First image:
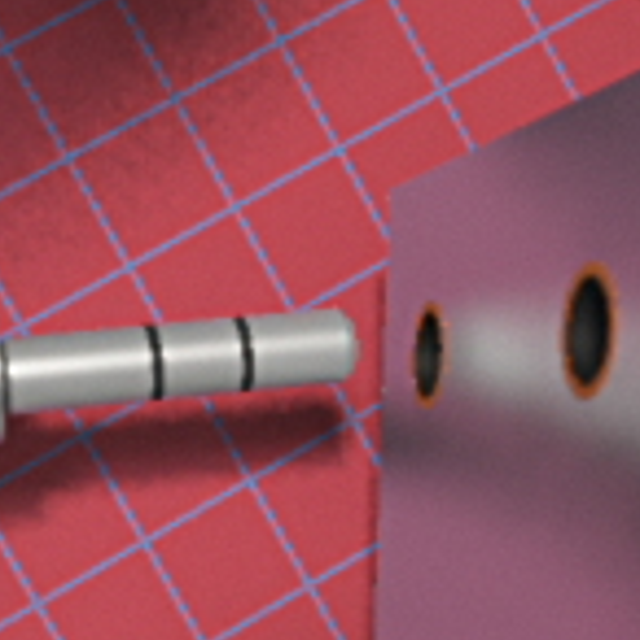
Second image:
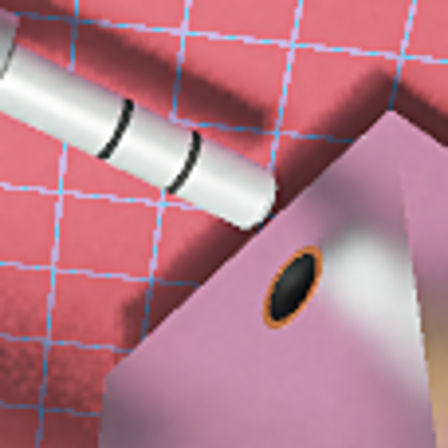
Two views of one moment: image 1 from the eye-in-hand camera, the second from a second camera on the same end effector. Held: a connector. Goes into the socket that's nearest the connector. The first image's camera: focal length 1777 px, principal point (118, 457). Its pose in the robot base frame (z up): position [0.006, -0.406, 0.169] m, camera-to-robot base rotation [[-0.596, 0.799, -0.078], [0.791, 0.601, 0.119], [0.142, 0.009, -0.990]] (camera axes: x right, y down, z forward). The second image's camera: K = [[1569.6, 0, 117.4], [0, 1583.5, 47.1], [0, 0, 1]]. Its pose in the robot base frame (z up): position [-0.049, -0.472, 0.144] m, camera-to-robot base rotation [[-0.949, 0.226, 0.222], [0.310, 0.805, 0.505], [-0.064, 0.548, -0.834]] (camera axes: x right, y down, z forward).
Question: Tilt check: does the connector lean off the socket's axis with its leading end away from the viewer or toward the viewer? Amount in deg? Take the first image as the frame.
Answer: Away, 1°

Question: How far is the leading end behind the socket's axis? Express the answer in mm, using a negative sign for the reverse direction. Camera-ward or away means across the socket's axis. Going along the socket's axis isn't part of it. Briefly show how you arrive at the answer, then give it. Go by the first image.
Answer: The first image: leading end at (349, 344), socket at (427, 355)
The second image: leading end at (264, 202), socket at (292, 287)
Let g be the gap along the axis, d the offset away from the first image's camera, and s the offset downward in the first image
s ≈ -0.6 mm
In the first image it looks 6.6 mm out along the axis: 0.95 g + 0.31 d = 6.6
In the second image it looks -5.4 mm across the axis (down is positive): -0.6 d + 0.8 s = -5.4
Solving: g = 4.3 mm, d = 8.2 mm
Answer: 8.2

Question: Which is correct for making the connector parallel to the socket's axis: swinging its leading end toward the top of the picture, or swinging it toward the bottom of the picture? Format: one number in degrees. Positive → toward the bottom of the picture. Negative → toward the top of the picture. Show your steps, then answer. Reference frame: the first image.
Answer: Leading end at (349, 344)
20 mm back along its center line: (115, 366)
If it were straight, that would be at (114, 334)
The difference has a component of 32.0 px toward the bottom of the picture
At about 12.04 px/mm, that's 32.0 / 12.04 = 2.7 mm
Its back end leans asin(2.7 / 20) = 8° that way, so its leading end points toward the top of the picture
Answer: 8
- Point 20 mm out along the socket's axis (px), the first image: (182, 344)
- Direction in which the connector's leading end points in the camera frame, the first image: [0.98, -0.10, 0.15]
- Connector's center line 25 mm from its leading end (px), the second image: (38, 91)
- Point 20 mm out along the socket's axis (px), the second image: (123, 179)
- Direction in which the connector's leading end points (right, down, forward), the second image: [0.87, 0.44, 0.22]
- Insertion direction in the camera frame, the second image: [0.80, 0.53, 0.29]
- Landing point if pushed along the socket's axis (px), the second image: (297, 224)
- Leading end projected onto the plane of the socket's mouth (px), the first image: (398, 346)
